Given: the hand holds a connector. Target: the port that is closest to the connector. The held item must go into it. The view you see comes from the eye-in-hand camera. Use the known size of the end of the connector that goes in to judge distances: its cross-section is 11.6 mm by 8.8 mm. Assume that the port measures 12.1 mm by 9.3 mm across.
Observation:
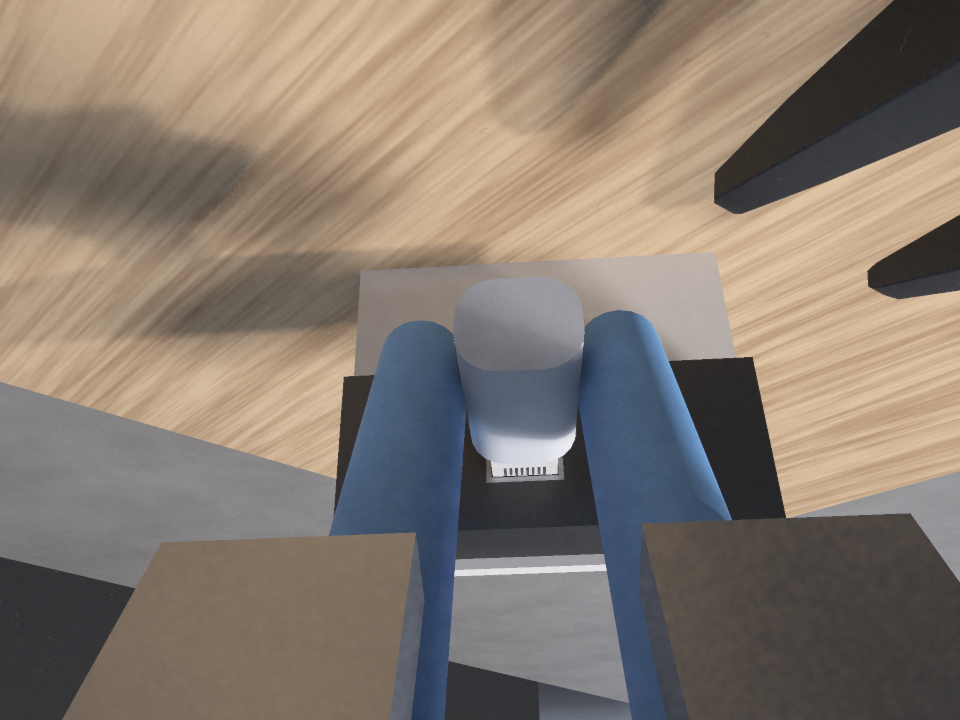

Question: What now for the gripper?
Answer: It's lined up and straight, so guide it straight in.
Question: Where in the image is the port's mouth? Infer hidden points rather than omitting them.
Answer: [524, 458]
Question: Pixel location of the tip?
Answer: [524, 458]
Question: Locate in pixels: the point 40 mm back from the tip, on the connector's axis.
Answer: [519, 347]
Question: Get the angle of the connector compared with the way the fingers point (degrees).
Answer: 57°
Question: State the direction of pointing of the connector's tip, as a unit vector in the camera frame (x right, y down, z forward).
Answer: [0.06, 0.49, 0.87]
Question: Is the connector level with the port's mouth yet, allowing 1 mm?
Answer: yes
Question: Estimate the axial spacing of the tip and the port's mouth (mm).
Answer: 0 mm
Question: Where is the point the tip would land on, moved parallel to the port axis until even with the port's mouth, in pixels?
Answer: [524, 459]
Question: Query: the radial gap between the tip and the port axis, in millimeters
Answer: 0 mm
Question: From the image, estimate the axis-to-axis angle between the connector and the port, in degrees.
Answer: 0°
